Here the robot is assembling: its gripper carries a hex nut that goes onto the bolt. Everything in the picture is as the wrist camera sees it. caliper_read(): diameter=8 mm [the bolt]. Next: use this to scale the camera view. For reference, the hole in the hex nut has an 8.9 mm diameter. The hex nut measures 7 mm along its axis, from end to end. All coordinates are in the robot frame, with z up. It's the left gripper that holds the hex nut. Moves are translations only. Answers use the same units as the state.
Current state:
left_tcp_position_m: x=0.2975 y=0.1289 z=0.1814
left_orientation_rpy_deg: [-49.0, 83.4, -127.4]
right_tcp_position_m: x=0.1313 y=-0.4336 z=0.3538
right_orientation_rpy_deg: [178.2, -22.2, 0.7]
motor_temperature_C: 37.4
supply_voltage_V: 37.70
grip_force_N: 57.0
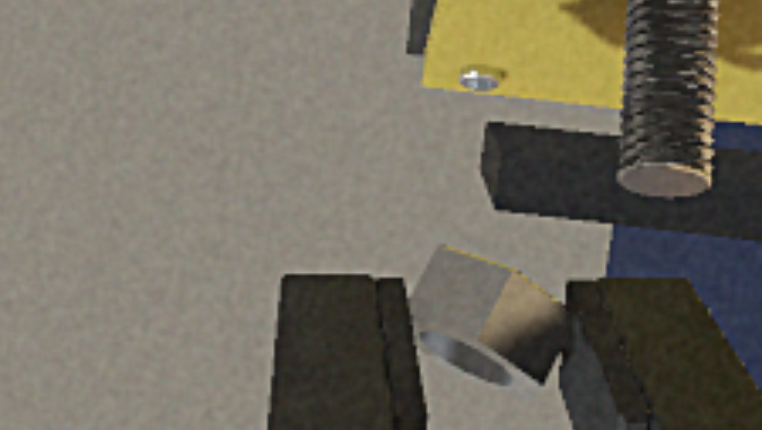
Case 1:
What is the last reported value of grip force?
57.0 N
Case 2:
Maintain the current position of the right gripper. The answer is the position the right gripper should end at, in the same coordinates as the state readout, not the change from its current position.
x=0.1313 y=-0.4336 z=0.3538
